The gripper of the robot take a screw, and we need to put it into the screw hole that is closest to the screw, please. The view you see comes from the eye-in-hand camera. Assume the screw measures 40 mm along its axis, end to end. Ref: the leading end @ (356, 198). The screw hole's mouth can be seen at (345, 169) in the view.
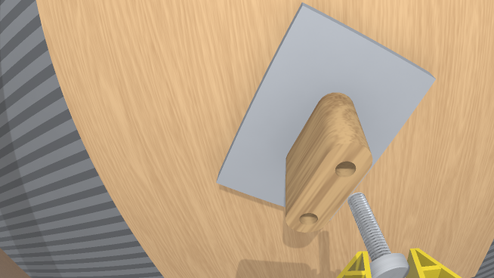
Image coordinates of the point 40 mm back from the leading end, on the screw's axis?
(390, 277)
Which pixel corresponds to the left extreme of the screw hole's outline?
(335, 171)
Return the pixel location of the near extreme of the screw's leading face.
(354, 192)
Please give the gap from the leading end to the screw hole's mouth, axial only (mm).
12.4 mm
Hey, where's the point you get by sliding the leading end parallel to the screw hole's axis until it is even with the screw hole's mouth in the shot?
(351, 179)
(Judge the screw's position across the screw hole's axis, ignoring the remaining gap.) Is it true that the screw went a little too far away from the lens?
Yes
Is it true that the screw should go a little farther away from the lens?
No
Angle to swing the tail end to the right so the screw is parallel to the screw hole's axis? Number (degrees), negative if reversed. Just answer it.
-7
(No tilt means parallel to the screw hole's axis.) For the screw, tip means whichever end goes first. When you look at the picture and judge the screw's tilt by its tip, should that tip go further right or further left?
The tip should go further right.
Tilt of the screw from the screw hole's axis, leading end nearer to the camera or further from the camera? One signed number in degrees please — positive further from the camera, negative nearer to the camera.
-4
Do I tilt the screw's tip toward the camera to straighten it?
No.
